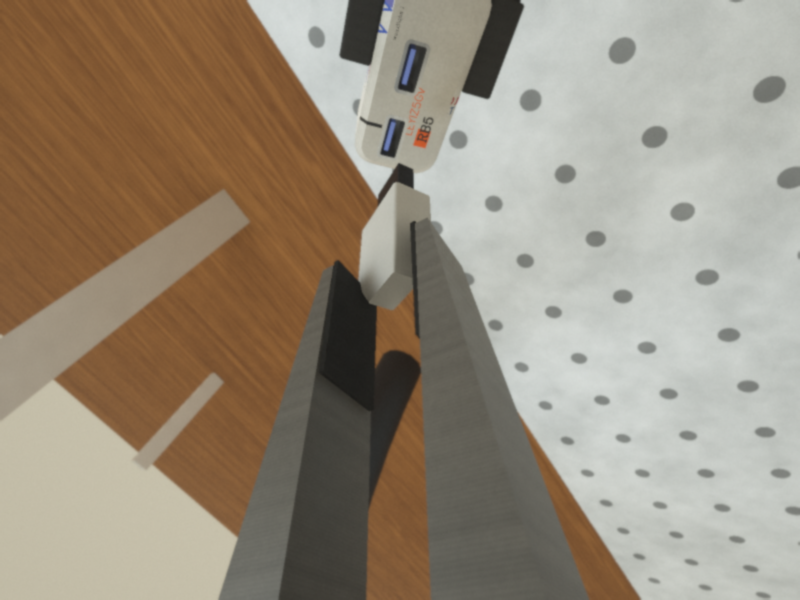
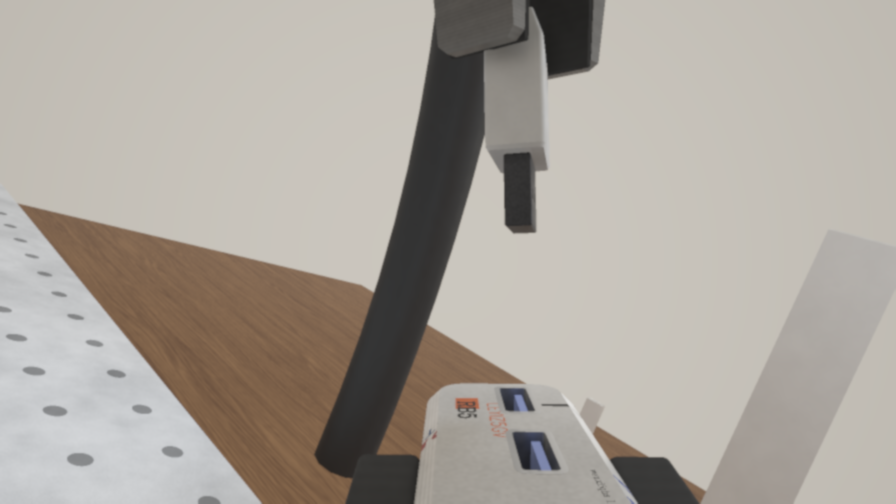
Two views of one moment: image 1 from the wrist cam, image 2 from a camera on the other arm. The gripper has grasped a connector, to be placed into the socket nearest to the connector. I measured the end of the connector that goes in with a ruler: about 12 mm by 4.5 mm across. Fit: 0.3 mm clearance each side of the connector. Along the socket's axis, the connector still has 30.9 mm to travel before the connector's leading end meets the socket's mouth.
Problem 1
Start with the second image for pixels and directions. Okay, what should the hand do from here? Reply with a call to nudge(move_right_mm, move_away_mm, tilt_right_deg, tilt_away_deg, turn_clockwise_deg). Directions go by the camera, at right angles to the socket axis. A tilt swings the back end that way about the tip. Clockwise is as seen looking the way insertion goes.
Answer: nudge(-0.5, 3.1, 2, -8, -13)
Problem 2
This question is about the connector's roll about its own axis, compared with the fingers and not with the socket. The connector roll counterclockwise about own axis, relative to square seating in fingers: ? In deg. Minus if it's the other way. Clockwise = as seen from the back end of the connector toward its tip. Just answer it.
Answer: 30
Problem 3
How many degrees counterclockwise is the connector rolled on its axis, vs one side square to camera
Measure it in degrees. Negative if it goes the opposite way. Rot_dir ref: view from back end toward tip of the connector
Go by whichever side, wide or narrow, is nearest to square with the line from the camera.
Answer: -5
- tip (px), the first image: (395, 182)
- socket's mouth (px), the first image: (392, 138)
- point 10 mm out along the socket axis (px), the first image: (392, 154)
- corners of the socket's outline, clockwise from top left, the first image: (389, 117), (405, 121), (394, 158), (379, 154)
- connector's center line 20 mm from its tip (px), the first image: (394, 237)
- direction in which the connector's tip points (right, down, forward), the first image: [0.02, -0.80, 0.60]
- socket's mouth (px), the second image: (516, 399)
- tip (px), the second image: (521, 229)
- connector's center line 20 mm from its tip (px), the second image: (519, 116)
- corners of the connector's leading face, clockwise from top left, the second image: (504, 226), (532, 225), (536, 233), (512, 233)
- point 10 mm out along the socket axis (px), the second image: (516, 345)
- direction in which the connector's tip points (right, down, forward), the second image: [0.01, 1.00, -0.07]
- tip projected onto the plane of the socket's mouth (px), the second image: (519, 405)
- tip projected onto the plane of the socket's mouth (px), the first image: (394, 129)
